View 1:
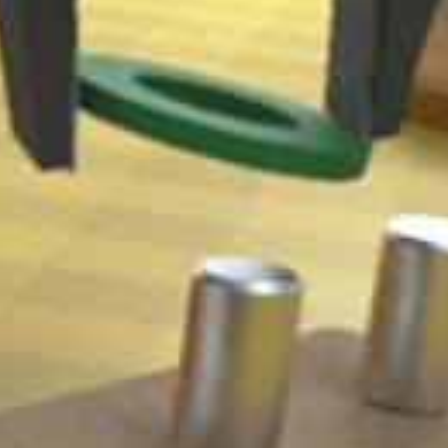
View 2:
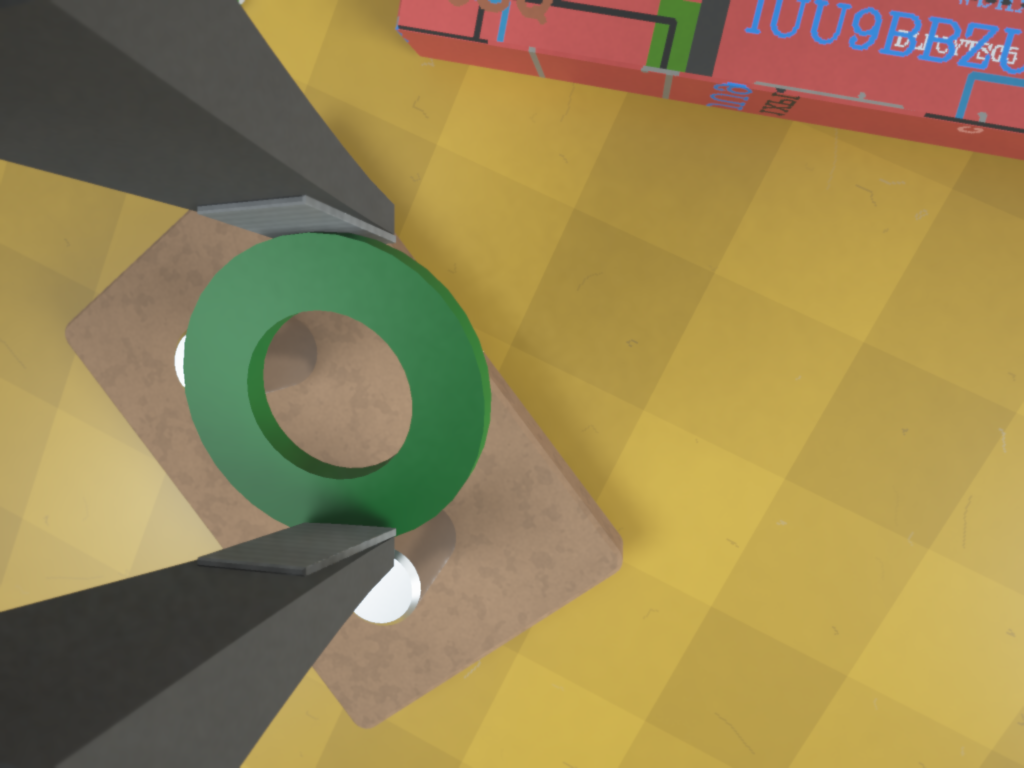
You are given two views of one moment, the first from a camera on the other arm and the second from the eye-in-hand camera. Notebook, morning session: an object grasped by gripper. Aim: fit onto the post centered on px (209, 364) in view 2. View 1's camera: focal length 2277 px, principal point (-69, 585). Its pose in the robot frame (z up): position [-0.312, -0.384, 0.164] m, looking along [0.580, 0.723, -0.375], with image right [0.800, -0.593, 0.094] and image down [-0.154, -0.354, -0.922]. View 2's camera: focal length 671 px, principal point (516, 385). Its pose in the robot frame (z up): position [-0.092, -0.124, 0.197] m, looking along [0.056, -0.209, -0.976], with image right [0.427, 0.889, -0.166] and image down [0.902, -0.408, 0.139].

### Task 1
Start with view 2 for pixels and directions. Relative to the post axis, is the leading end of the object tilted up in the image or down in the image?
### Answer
Up

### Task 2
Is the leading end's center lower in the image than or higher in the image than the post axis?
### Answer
Lower

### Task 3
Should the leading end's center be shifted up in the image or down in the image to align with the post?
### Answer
Up

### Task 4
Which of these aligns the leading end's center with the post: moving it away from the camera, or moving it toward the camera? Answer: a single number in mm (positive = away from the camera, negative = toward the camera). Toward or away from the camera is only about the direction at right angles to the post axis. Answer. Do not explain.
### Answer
27

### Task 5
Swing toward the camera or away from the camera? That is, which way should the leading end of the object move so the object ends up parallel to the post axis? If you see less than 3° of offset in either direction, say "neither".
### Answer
Away
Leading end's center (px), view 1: (208, 130)
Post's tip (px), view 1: (249, 270)
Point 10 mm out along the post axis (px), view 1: (261, 190)
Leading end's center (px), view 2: (341, 389)
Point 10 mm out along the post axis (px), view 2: (167, 371)
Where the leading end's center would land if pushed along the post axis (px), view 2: (372, 378)
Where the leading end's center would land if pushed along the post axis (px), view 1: (196, 216)

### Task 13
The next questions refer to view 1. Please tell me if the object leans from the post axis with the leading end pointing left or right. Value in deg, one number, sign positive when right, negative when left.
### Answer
-9

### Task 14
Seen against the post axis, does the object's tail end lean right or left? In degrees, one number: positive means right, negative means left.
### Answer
9
